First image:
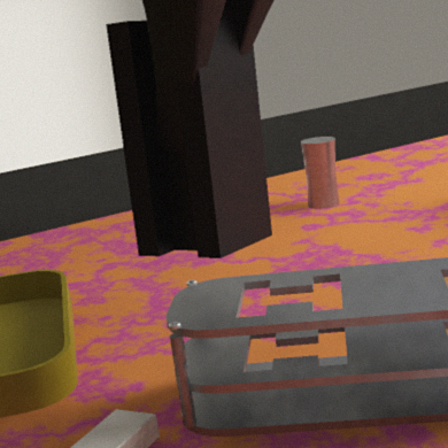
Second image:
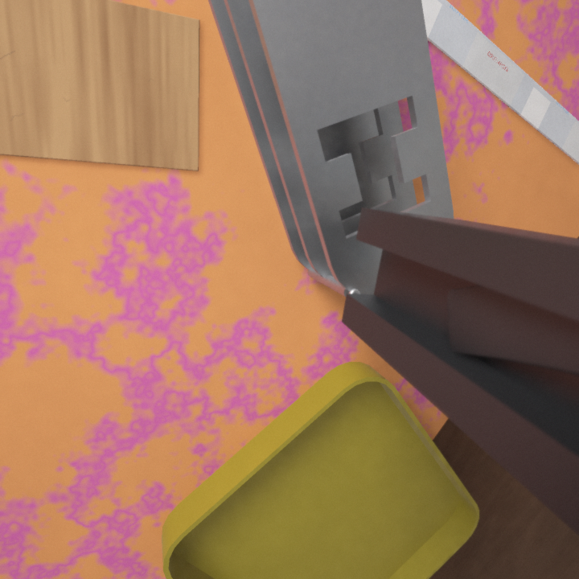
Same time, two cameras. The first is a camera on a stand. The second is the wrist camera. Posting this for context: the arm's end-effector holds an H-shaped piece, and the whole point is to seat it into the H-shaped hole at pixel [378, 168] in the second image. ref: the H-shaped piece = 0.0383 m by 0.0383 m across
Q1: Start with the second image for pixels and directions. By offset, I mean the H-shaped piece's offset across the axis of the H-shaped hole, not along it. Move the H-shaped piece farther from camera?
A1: No
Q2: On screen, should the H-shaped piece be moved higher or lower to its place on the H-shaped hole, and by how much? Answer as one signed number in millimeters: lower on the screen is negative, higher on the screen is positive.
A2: +33.5 mm
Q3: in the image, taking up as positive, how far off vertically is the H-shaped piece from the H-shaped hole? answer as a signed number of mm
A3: -33.5 mm
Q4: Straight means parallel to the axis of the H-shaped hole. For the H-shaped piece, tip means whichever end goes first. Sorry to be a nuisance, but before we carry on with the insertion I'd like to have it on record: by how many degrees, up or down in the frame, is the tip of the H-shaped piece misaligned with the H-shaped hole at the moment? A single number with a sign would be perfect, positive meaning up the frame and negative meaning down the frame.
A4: +2°
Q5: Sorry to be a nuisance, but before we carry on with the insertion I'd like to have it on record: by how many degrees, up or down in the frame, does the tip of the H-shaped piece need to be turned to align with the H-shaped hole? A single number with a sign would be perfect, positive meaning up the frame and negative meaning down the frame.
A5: -2°
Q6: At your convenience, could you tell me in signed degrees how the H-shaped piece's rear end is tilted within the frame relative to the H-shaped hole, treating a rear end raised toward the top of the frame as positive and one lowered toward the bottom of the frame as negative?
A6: -2°
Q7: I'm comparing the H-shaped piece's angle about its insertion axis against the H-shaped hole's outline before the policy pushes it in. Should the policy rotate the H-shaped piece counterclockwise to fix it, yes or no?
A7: Yes.
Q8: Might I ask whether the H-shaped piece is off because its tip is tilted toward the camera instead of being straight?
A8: No
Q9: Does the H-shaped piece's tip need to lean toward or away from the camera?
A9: It needs to lean toward the camera.
